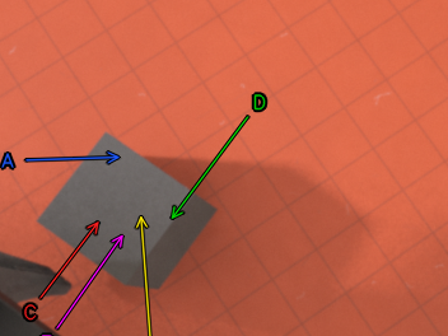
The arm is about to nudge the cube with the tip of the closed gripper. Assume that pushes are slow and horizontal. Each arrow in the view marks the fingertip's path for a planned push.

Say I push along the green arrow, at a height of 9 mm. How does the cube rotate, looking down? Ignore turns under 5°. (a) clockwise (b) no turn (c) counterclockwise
a
